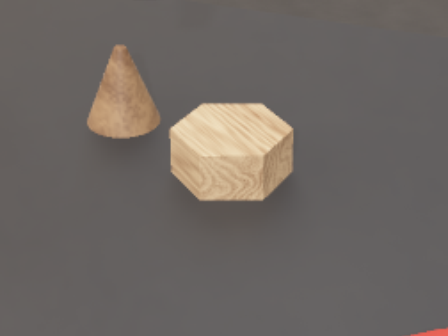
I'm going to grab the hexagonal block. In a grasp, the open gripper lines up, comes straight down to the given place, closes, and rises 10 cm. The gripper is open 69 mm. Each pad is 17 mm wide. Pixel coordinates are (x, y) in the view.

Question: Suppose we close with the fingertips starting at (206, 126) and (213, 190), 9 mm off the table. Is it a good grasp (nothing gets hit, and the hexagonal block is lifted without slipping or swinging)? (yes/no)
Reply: yes
